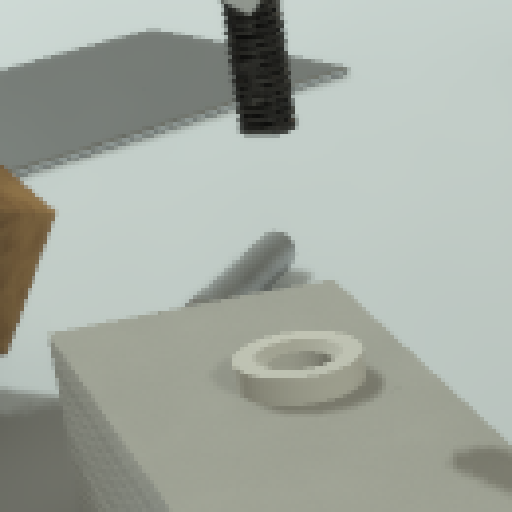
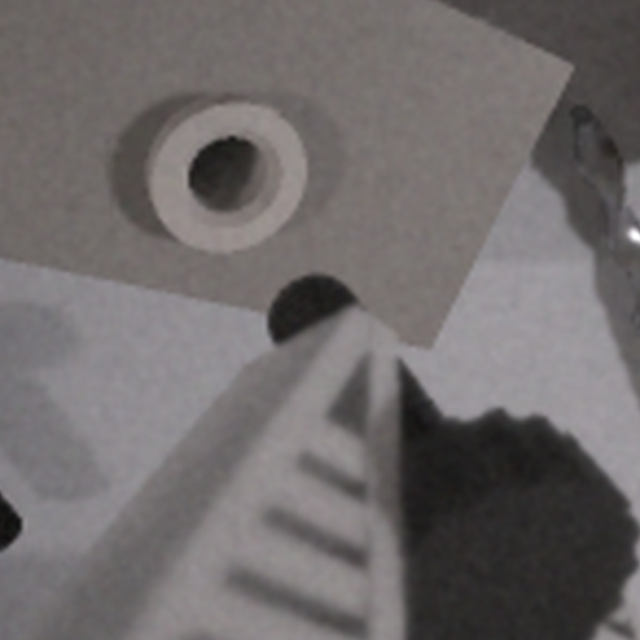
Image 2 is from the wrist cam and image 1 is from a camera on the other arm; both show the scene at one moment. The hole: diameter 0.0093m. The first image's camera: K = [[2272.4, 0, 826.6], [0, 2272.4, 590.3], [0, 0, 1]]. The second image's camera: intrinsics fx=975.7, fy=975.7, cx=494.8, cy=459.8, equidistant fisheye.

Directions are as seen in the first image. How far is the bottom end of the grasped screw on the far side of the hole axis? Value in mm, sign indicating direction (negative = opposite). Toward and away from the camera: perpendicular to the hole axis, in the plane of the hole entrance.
-0.2
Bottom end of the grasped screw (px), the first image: (268, 129)
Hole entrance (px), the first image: (298, 354)
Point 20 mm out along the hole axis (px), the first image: (279, 216)
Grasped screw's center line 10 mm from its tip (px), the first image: (257, 53)
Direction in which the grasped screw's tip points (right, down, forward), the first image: [0.03, 0.89, 0.46]
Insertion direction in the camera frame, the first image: [0.02, 0.88, 0.47]
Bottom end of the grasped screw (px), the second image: (310, 313)
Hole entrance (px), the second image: (230, 179)
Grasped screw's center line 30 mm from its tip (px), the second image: (460, 543)
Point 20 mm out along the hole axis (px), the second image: (276, 253)
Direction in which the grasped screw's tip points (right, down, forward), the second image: [-0.45, -0.58, 0.68]
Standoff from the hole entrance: 32.1 mm
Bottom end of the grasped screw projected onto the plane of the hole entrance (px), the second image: (228, 180)
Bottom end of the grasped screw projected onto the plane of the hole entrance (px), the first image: (299, 354)
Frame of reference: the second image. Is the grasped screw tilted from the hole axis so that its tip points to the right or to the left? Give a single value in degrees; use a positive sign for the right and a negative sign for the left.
-1
